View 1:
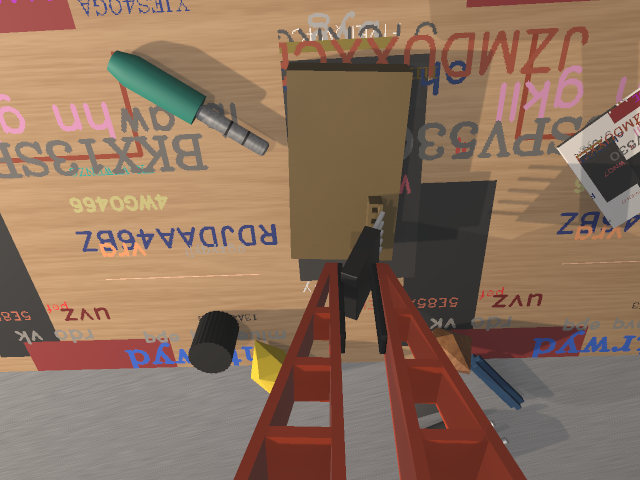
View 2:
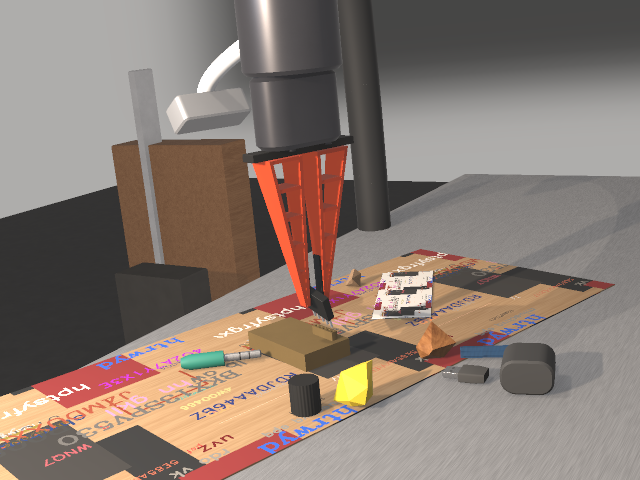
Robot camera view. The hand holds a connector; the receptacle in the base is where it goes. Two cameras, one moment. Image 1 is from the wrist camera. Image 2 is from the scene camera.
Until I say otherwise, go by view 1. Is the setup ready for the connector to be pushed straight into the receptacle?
Not yet. Tilt the connector's rear end 27° right and 12° toward the camera, pivoting on its tip. Shift the connector 3.2 mm left and 2.7 mm away from the camera. Then push it straight in.
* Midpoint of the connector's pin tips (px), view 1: (381, 231)
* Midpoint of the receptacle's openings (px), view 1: (373, 232)
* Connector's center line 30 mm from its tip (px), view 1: (353, 288)
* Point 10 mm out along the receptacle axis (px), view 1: (375, 245)
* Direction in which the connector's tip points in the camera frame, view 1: [0.41, -0.69, 0.59]
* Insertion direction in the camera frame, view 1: [0.01, -0.53, 0.85]
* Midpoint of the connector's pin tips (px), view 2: (323, 321)
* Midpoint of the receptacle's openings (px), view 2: (324, 328)
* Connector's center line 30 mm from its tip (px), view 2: (315, 296)
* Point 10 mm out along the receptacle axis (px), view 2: (323, 316)
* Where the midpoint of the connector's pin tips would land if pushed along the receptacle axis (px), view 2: (324, 326)
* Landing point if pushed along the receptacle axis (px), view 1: (380, 225)
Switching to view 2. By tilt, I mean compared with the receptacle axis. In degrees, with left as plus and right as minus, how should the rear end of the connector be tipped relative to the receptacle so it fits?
-9°
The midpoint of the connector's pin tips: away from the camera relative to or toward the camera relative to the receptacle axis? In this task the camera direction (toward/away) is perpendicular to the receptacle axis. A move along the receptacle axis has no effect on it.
Away
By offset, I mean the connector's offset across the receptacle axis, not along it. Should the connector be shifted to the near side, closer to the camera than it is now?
Yes
